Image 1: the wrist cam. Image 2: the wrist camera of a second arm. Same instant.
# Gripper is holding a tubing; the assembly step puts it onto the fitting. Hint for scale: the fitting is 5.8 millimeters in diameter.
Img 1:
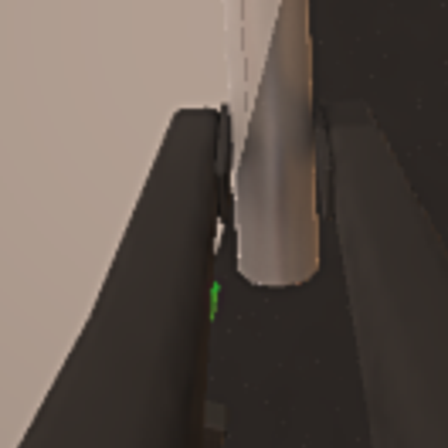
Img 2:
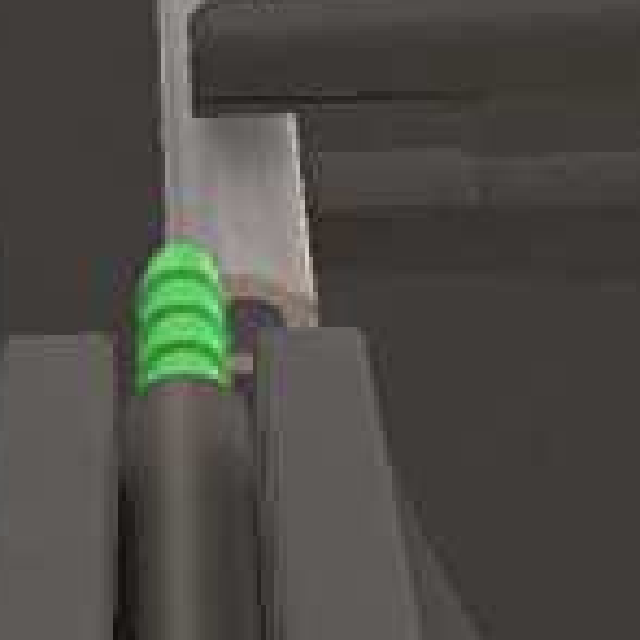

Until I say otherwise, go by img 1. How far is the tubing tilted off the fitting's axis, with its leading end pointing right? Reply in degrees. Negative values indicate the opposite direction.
20
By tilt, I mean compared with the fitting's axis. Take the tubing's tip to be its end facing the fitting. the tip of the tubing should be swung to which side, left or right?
left
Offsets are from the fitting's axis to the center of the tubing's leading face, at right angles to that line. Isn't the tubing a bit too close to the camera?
Yes
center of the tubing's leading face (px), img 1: (278, 267)
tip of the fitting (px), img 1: (202, 283)
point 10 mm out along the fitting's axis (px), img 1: (223, 220)
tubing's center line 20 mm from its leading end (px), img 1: (271, 126)
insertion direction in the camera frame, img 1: [-0.30, 0.92, 0.26]
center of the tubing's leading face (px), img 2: (244, 327)
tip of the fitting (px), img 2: (180, 275)
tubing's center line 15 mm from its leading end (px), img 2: (233, 175)
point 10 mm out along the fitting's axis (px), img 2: (179, 208)
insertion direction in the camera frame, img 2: [0.03, 0.26, -0.96]
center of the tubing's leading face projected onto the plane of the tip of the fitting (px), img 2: (249, 385)
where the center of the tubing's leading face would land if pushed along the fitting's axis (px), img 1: (261, 317)
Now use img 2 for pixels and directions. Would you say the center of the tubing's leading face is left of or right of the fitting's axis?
right
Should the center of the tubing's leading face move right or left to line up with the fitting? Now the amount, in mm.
4.2 mm left
